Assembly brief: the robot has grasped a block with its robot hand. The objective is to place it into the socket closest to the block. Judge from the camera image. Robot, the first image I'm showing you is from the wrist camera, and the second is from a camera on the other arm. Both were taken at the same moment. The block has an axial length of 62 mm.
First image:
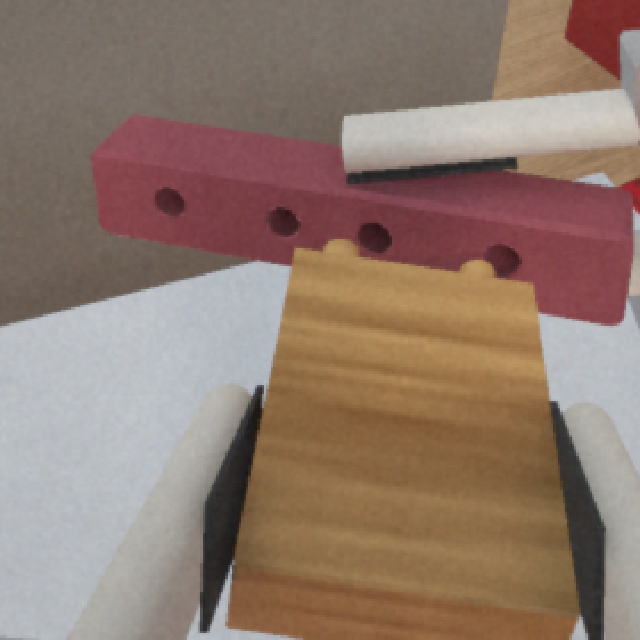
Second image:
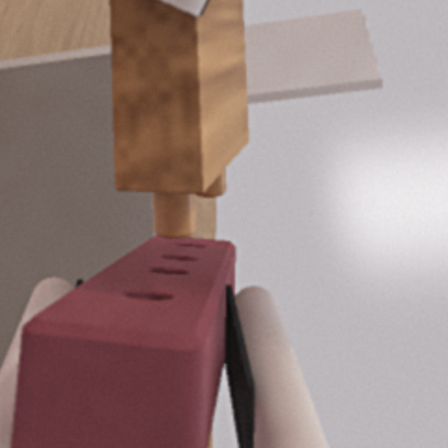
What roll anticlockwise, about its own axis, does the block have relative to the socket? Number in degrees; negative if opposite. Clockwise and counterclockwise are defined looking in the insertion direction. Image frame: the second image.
-8
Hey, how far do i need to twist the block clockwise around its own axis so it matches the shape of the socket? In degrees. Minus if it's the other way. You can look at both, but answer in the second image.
-8
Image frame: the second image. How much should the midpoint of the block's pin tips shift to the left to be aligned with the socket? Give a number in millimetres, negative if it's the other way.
5.2
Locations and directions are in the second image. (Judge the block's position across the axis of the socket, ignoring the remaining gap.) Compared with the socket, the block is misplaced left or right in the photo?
Right
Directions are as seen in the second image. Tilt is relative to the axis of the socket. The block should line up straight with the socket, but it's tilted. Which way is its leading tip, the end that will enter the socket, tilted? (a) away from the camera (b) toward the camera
a
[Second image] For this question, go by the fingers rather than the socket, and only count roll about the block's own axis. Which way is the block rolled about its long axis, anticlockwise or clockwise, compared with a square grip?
Clockwise
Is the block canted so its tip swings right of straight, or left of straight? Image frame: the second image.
Right
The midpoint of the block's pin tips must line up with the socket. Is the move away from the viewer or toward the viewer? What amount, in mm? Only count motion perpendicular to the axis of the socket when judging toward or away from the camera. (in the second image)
2.8 mm toward
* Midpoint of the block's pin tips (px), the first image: (409, 260)
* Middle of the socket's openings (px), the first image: (436, 249)
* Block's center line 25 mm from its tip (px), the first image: (406, 371)
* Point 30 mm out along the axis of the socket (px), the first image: (403, 361)
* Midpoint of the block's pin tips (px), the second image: (193, 212)
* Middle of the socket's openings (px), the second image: (158, 281)
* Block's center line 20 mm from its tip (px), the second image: (189, 91)
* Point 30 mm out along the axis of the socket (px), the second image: (168, 92)
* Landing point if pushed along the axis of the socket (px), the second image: (190, 281)
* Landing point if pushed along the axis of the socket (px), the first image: (421, 226)
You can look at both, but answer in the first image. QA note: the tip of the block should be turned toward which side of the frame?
Right
